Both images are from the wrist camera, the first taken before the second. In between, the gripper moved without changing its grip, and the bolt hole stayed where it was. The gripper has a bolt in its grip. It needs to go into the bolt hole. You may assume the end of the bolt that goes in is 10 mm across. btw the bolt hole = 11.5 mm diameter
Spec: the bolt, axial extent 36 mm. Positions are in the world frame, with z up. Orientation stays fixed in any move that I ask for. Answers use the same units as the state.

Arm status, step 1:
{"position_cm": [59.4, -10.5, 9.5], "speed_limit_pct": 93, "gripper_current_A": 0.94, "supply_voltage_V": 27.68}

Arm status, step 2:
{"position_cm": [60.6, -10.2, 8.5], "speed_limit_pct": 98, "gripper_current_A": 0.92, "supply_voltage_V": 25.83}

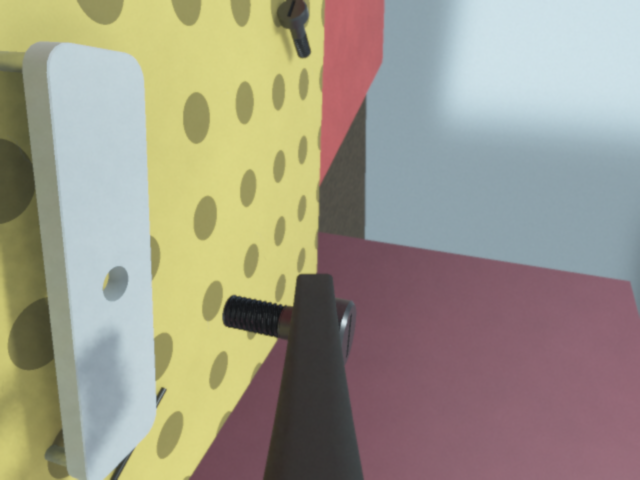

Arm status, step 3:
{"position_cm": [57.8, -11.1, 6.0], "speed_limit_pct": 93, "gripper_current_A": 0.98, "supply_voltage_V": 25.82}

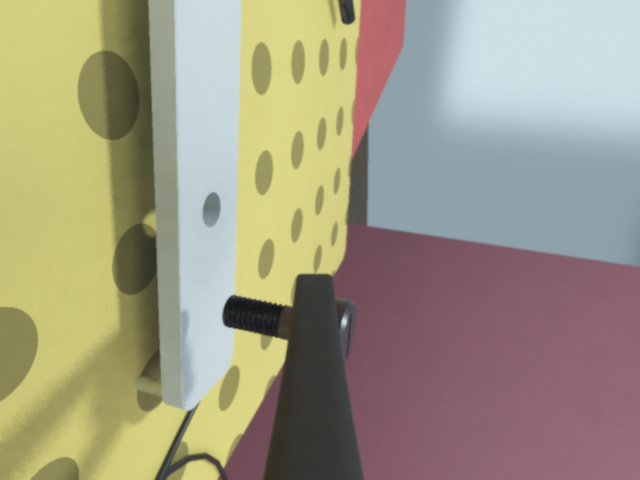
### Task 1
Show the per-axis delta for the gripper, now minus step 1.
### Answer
[-1.6, -0.6, -3.5]
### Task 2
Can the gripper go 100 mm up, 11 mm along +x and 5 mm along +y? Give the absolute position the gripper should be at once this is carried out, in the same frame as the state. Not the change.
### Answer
[58.9, -10.6, 16.0]
